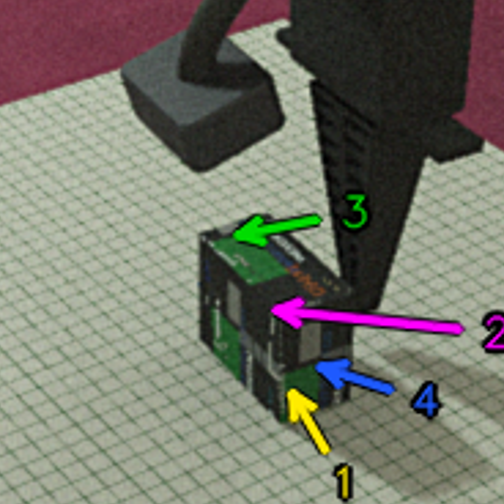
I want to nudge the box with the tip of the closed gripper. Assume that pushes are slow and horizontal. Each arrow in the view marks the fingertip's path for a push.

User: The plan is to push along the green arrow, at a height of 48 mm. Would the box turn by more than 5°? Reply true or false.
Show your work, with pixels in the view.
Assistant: The push goes from (316, 219) to (239, 235).
In the view, it goes mostly left.
The center of mass is at (273, 316). Projected to the push's height, it's at (274, 273).
The push's line passes above the center of mass.
Pushing left, above the center of mass, turns it counterclockwise.
Answer: true
